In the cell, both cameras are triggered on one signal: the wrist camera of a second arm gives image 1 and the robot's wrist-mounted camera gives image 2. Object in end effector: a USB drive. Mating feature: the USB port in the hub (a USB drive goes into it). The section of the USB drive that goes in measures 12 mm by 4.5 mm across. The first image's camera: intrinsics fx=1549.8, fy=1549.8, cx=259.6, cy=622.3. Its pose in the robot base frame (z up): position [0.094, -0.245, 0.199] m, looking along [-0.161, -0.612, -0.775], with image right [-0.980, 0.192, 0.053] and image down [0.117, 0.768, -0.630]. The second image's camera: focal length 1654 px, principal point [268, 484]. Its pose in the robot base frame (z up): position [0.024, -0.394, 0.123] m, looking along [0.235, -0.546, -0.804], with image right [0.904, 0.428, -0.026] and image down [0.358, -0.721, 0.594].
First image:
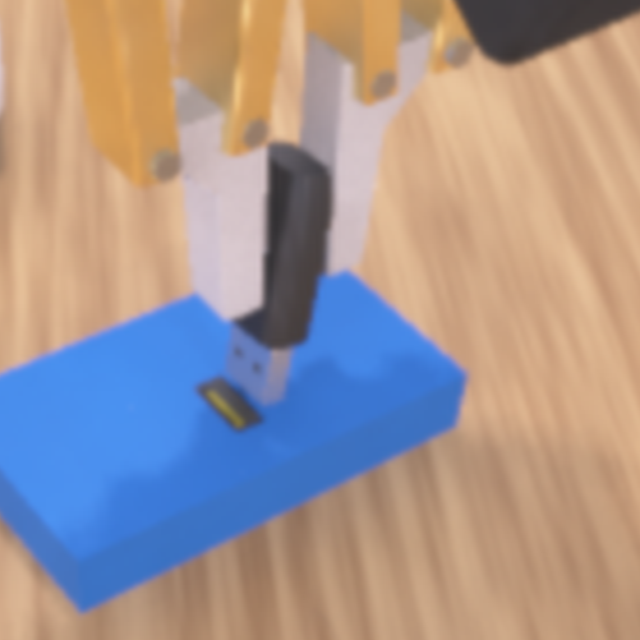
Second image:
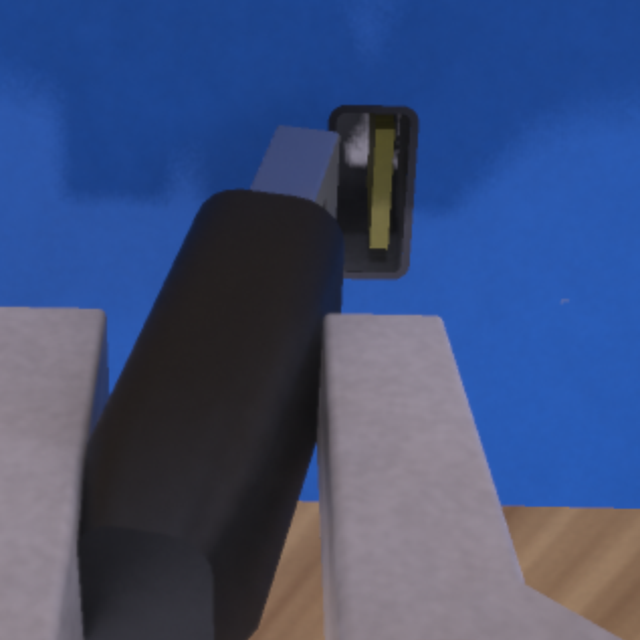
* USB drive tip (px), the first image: [253, 385]
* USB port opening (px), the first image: [229, 403]
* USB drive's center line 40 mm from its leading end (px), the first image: [291, 170]
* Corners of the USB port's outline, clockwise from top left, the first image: [196, 388], [220, 377], [262, 419], [238, 430]
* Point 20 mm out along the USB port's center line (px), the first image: [233, 313]
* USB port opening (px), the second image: [370, 195]
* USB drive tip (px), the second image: [306, 201]
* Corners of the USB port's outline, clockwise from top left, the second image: [336, 112], [411, 113], [401, 272], [331, 271]
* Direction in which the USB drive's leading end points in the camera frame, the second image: [0.22, -0.65, 0.73]
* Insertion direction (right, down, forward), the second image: [0.03, -0.59, 0.80]
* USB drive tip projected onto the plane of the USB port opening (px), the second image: [306, 187]
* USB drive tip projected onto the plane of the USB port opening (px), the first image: [252, 395]

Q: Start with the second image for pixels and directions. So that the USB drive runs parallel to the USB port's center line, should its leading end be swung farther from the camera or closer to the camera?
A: Farther

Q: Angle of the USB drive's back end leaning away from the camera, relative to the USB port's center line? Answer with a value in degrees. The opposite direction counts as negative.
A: +5

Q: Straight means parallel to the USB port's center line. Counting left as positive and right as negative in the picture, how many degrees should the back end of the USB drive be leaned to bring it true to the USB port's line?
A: -11°

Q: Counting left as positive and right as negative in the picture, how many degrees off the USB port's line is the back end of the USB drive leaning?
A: 11°

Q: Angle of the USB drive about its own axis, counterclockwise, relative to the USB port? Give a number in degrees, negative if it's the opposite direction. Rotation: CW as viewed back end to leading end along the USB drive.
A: -1

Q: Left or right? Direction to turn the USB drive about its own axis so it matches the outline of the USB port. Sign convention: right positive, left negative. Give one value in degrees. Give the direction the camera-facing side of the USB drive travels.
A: -1

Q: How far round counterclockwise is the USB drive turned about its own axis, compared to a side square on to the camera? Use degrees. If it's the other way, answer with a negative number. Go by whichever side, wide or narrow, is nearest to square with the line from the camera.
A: +17

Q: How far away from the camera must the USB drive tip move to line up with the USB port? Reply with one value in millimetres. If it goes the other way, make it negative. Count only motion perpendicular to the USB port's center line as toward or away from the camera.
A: +0.8

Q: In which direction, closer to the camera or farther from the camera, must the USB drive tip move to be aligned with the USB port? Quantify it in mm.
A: Farther, 0.8 mm

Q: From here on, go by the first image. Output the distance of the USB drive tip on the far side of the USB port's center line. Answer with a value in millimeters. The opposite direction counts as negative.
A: +2.4

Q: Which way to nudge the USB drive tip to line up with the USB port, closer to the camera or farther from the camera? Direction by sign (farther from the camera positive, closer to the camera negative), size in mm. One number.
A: -2.4
